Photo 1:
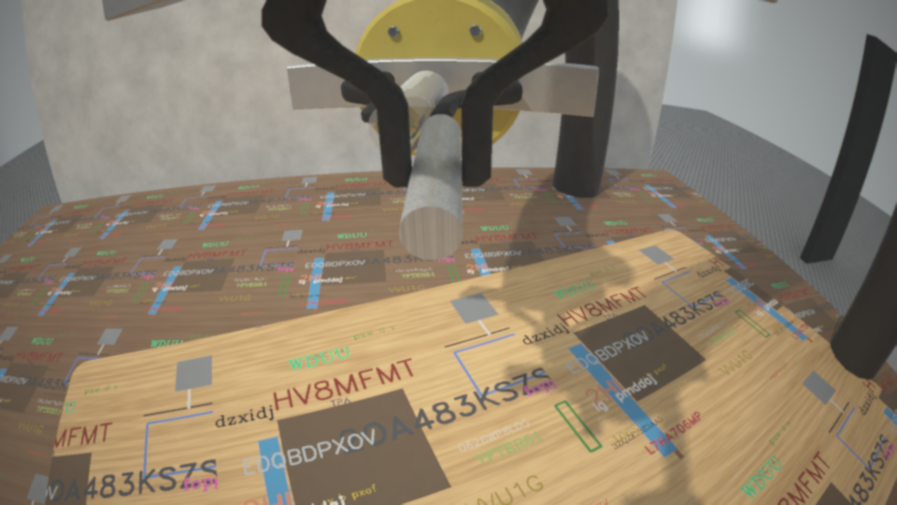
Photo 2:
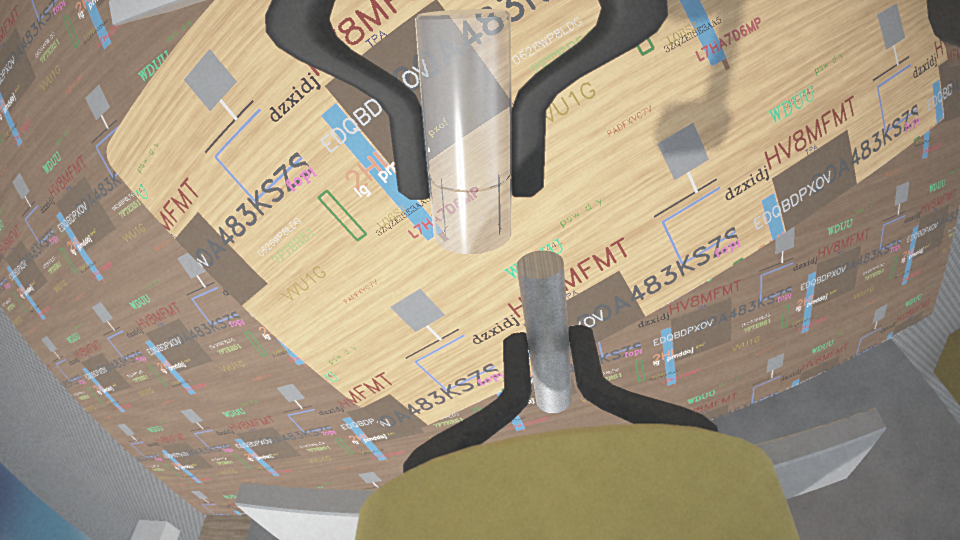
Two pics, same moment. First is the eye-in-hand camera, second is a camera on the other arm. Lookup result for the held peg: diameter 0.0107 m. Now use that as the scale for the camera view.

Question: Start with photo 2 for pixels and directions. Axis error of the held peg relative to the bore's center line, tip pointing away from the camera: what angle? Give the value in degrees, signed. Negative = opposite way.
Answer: 0
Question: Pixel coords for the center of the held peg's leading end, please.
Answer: (539, 264)
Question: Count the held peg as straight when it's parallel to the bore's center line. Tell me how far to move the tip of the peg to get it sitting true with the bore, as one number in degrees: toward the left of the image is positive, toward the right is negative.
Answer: -8°
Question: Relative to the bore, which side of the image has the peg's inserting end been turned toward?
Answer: Left
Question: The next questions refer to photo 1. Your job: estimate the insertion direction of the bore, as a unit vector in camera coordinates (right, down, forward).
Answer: [0.16, -0.58, 0.80]
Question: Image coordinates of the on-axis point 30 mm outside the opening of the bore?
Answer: (361, 171)
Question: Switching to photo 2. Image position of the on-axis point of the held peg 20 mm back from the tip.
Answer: (547, 328)
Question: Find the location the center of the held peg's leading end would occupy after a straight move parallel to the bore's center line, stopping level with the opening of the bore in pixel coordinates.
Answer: (541, 235)
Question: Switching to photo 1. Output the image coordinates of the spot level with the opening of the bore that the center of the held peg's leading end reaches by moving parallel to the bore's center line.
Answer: (445, 124)
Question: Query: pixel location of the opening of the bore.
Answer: (395, 129)
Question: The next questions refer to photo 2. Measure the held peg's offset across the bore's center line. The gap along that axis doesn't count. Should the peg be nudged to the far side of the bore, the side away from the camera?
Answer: Yes
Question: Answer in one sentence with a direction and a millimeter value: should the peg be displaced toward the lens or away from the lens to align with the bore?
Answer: It should be displaced 1 mm away from the lens.
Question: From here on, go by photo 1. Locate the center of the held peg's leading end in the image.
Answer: (440, 133)
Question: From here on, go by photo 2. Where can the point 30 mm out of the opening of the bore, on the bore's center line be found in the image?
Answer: (477, 332)
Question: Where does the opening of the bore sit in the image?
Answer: (472, 232)
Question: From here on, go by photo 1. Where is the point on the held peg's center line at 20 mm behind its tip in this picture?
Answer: (437, 162)
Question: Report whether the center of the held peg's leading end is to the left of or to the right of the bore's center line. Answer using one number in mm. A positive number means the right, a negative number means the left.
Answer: +15
